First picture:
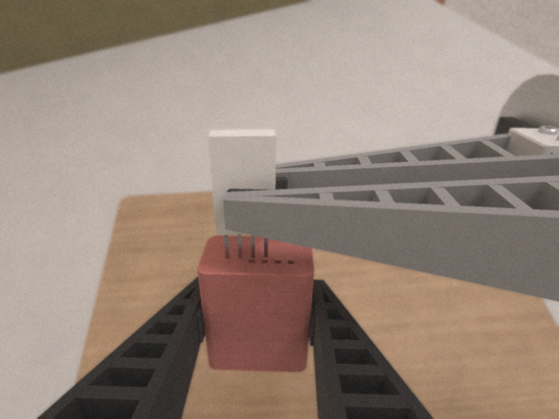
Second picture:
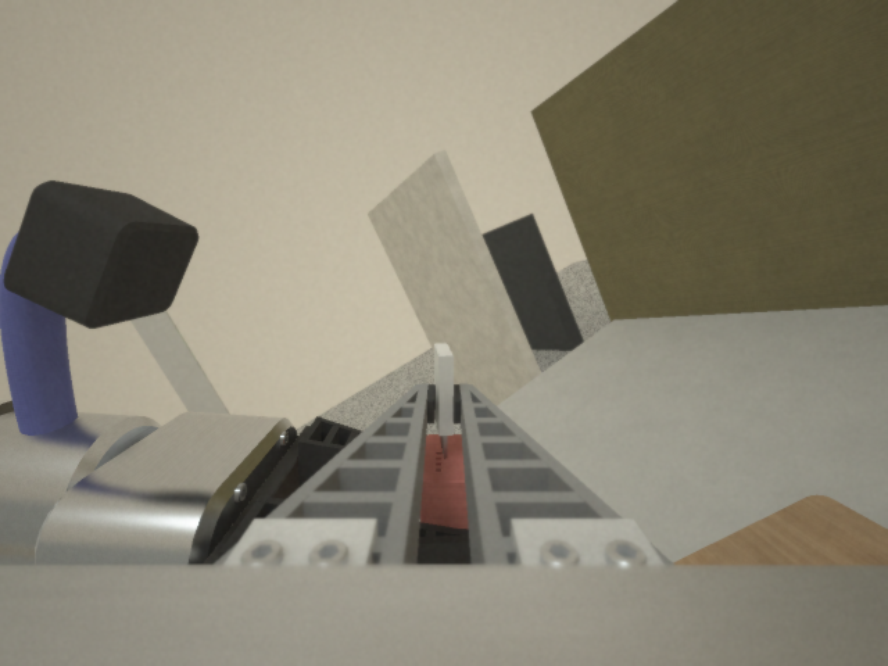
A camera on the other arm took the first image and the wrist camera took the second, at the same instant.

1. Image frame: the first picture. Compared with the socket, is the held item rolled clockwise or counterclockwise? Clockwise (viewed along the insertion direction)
counterclockwise
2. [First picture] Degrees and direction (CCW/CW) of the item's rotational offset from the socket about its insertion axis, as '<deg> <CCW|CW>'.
6 CCW
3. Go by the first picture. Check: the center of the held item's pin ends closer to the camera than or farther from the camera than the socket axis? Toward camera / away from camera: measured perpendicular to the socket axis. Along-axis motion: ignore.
farther
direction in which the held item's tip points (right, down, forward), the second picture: [0.00, 0.98, 0.21]
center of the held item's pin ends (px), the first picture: (246, 256)
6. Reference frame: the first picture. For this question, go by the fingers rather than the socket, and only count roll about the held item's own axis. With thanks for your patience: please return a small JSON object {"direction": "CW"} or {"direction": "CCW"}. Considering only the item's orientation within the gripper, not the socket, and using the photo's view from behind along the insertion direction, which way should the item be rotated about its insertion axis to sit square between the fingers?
{"direction": "CW"}
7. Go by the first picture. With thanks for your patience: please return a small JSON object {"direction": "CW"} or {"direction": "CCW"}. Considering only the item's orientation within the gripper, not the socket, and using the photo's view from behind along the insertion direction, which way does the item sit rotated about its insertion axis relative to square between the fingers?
{"direction": "CCW"}
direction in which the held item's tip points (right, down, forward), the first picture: [-0.02, 0.88, 0.47]
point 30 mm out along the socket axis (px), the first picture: (271, 155)
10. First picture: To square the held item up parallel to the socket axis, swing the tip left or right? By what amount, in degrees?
0°
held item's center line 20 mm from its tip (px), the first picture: (244, 190)
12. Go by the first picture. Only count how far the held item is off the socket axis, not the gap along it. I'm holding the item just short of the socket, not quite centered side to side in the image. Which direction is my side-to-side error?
Leftward.
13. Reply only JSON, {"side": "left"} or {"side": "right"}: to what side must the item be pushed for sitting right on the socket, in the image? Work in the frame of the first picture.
{"side": "right"}
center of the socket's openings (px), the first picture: (271, 261)
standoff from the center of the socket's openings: 0 mm
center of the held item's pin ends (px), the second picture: (443, 450)
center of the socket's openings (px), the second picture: (438, 461)
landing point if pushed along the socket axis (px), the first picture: (246, 257)
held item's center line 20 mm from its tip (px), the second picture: (443, 393)
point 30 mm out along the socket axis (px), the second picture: (438, 370)
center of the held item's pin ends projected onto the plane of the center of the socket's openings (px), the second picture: (443, 450)
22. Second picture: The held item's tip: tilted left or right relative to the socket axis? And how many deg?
0°
